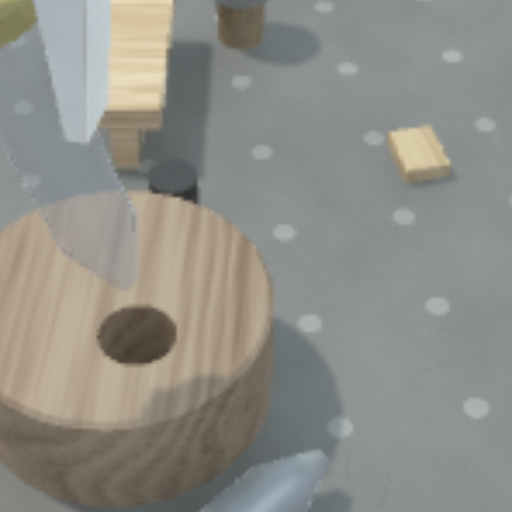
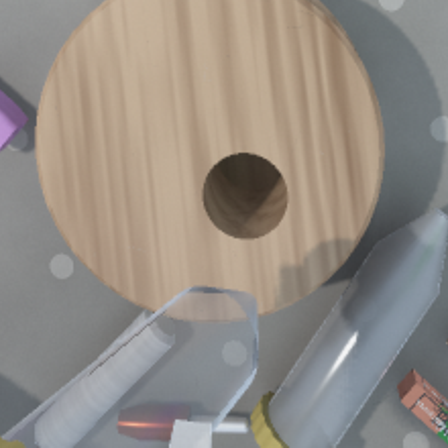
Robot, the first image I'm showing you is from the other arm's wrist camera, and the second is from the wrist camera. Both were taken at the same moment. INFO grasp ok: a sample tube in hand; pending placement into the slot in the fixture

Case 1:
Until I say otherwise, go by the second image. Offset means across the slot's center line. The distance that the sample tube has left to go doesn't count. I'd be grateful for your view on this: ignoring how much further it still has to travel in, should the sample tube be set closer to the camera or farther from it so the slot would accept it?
closer
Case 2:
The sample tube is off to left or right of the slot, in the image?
Right
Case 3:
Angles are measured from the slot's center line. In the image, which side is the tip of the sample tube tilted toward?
Right
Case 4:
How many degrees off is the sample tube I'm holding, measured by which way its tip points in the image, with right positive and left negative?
20°
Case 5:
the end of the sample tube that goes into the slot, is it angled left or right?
right
